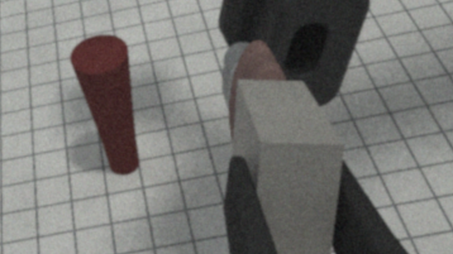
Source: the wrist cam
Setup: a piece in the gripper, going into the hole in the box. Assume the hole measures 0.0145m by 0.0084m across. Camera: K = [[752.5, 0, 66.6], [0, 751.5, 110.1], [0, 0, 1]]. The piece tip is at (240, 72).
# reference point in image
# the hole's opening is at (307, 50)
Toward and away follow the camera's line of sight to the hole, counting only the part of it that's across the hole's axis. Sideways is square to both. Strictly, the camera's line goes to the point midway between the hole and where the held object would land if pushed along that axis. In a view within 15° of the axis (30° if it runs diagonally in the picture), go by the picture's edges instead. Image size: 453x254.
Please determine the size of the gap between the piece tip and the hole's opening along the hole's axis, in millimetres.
8.9
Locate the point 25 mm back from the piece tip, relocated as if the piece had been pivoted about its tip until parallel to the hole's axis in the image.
(278, 144)
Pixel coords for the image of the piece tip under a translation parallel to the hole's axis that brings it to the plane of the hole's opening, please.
(229, 50)
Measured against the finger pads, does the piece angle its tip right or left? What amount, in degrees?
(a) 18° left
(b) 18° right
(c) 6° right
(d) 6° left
c
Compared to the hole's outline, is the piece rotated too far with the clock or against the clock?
against
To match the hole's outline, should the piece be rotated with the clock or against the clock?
with
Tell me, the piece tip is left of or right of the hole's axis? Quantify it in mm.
15.0 mm left
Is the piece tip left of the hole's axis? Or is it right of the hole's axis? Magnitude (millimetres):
15.0 mm left
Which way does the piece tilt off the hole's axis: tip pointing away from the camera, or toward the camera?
away
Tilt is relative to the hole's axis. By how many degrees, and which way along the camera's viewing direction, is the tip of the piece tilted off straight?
23° away from the camera
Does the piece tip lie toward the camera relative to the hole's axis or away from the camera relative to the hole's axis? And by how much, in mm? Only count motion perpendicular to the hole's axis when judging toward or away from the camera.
12.0 mm toward
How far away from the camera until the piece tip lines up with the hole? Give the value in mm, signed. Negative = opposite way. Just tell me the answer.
12.0
